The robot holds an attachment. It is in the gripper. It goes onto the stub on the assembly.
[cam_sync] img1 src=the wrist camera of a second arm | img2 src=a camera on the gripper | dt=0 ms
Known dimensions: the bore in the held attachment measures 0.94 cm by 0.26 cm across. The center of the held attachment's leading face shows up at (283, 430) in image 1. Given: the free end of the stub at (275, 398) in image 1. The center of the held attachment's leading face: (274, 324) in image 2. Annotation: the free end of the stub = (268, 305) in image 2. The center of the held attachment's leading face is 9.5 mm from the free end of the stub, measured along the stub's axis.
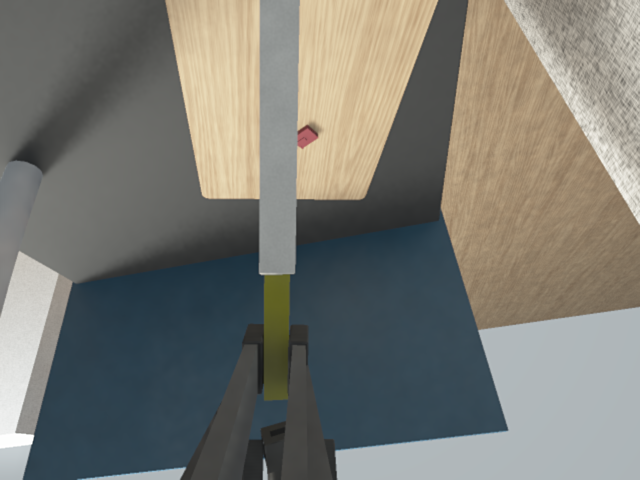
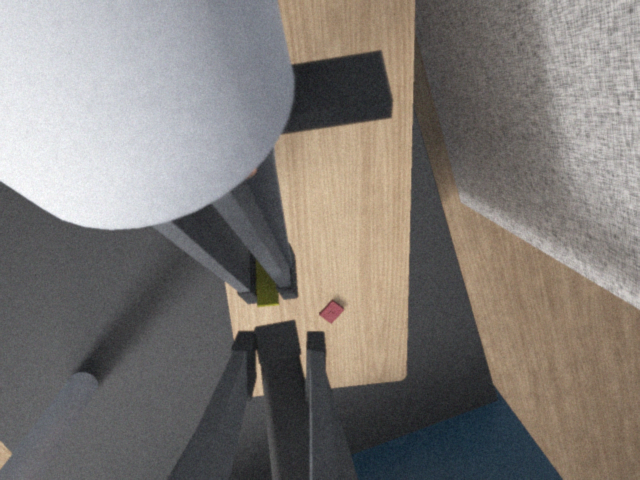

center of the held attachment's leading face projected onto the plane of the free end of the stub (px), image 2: (273, 300)

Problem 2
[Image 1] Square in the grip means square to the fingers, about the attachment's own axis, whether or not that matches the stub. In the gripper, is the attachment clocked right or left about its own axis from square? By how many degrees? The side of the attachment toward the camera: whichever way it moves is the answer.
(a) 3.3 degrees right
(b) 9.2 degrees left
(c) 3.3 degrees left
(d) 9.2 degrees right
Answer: d
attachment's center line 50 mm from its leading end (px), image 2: (298, 470)

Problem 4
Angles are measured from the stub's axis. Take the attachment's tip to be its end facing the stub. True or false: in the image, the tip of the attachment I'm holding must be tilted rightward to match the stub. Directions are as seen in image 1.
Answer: True

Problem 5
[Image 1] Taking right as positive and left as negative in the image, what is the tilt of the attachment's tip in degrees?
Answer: -5.9°

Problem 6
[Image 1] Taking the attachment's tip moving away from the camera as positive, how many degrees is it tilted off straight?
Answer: -9.3°
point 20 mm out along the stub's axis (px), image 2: (270, 355)
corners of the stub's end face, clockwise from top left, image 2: (257, 305), (278, 303), (279, 305), (257, 307)
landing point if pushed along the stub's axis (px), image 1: (283, 406)
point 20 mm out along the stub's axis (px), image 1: (275, 447)

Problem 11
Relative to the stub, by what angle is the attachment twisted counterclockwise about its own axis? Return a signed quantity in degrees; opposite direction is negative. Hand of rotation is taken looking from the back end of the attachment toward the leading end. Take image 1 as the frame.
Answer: -10.6

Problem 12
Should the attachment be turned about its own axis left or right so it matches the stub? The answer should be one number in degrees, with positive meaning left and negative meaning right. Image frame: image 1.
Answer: 10.6

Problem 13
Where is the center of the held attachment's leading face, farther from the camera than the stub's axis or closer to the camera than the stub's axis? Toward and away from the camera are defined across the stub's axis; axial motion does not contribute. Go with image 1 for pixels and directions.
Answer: closer

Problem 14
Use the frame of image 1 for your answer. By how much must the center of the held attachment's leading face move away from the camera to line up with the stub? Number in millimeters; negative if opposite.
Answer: 4.8
